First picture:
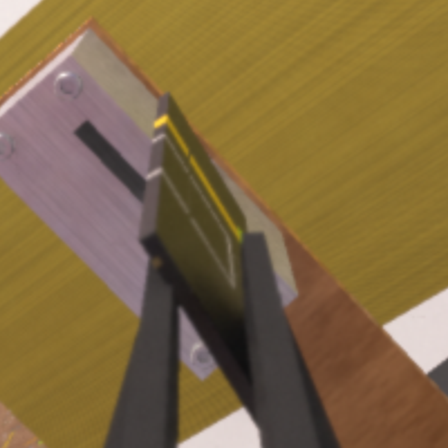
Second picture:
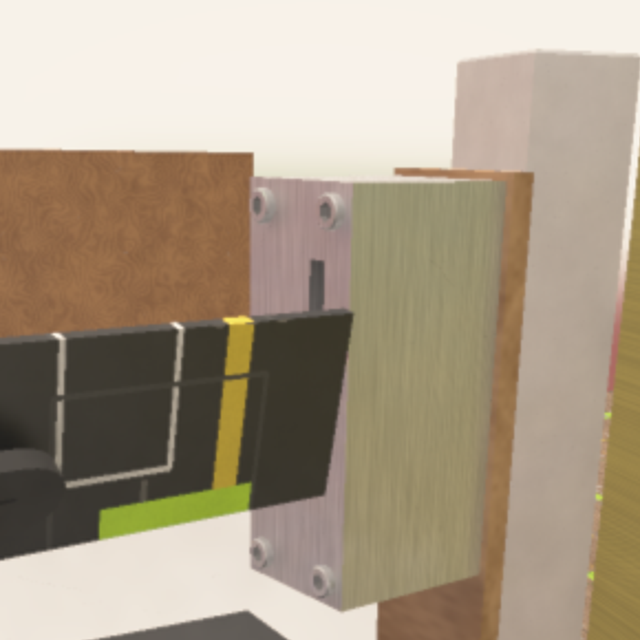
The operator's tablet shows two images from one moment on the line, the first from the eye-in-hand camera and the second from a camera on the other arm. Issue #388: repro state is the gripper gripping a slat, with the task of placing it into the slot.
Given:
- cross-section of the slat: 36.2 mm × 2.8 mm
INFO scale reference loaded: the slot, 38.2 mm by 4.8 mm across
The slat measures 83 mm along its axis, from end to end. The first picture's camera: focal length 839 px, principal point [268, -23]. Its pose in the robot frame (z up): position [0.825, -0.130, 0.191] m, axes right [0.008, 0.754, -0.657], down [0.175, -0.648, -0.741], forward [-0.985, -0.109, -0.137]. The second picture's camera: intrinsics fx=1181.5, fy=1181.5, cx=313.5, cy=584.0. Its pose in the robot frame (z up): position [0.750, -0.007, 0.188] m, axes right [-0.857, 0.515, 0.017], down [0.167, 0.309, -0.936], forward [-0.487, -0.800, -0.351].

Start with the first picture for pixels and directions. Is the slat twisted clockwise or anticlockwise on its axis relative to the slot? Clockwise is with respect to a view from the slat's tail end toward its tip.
Clockwise
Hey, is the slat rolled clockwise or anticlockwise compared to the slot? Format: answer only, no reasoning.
Clockwise
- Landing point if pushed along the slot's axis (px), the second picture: [374, 399]
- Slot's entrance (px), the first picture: [132, 180]
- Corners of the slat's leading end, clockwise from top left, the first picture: [159, 96], [169, 90], [245, 216], [235, 222]
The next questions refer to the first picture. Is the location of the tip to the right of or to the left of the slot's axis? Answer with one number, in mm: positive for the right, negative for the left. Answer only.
16.6
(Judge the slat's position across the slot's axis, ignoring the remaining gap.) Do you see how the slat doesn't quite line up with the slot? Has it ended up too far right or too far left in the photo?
It's ended up too far right.
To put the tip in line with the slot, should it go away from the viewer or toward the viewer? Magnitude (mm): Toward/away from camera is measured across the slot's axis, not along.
Away, 10.1 mm
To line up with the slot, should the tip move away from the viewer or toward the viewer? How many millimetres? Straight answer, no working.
Away, 10.1 mm
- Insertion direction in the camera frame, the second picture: [0.79, -0.20, 0.57]
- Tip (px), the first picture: [202, 157]
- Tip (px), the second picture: [335, 405]
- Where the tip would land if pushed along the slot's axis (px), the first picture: [202, 145]
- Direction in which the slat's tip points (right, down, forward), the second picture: [0.79, -0.20, 0.57]
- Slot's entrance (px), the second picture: [315, 358]
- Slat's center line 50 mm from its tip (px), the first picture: [207, 243]
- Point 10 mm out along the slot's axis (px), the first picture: [129, 194]
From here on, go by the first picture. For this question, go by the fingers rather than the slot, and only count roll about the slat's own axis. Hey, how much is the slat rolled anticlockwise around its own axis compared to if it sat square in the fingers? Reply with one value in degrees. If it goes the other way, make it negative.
27
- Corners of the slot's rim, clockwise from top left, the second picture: [309, 259], [324, 261], [320, 453], [306, 448]
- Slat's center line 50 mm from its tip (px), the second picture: [93, 440]
